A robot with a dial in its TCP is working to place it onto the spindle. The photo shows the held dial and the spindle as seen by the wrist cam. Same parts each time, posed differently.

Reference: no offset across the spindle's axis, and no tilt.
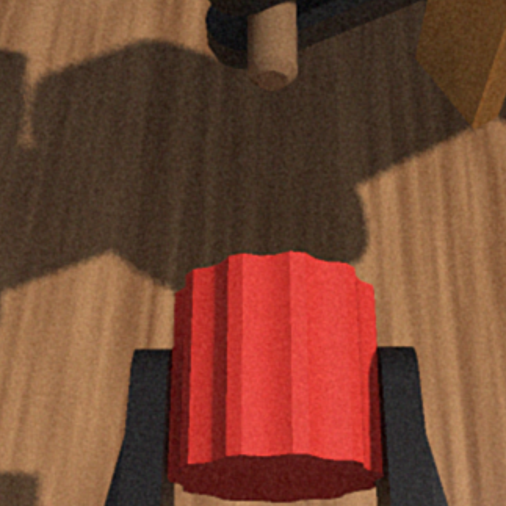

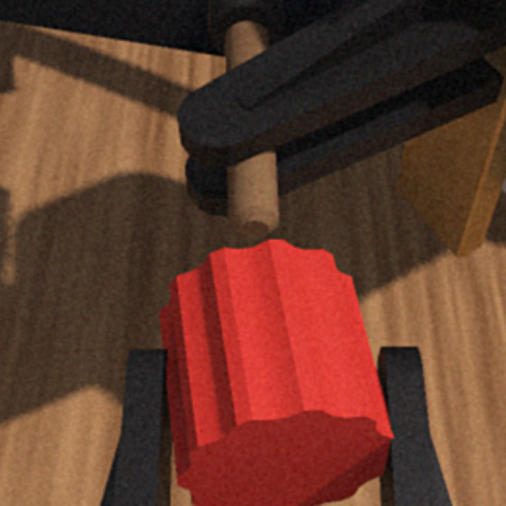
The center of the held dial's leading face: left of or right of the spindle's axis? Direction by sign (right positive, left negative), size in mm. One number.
0.1
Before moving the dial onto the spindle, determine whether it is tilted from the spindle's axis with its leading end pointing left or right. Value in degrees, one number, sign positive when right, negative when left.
-7
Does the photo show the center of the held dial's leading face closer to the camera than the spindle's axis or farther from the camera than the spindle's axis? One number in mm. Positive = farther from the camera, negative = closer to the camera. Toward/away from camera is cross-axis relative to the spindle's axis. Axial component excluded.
-2.0
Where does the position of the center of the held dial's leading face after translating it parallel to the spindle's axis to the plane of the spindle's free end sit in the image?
(254,220)
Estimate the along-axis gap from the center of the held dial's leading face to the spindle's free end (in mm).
12.1

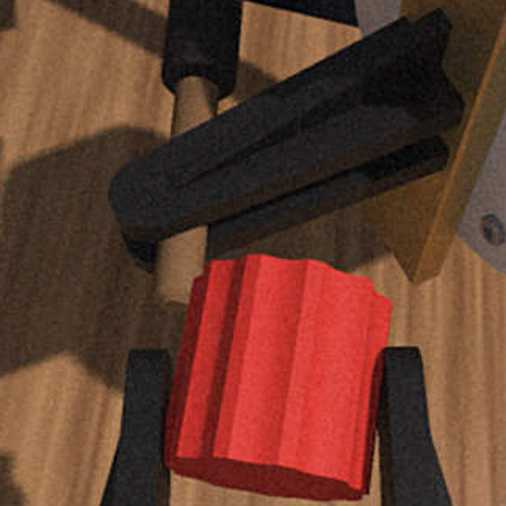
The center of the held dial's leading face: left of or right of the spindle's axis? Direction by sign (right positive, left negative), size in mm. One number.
13.7
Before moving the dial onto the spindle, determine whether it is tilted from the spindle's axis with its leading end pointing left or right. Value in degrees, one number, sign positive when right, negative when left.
5
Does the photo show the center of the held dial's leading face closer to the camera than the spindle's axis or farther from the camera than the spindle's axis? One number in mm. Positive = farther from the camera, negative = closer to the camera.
-14.0
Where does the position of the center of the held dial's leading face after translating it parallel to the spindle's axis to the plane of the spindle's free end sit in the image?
(293,269)
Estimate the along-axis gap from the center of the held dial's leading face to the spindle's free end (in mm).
3.3

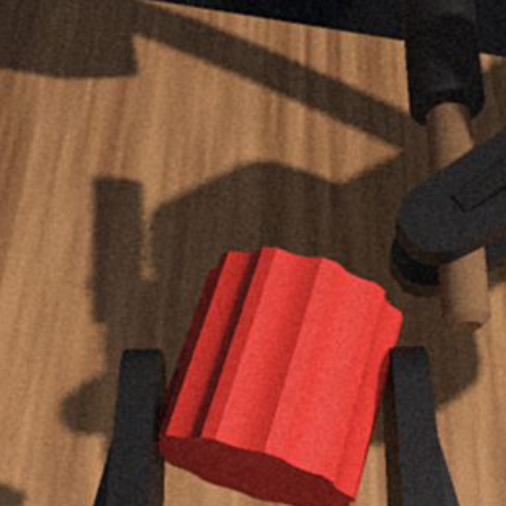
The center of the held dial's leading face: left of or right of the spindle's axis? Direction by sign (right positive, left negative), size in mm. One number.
-19.1
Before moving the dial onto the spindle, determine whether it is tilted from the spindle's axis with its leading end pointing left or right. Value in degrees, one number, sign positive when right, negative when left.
16
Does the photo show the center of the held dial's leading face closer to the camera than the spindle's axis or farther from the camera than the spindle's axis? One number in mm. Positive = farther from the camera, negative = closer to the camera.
-18.6
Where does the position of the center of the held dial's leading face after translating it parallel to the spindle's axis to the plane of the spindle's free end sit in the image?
(303,273)
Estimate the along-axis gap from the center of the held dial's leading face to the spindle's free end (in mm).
3.3
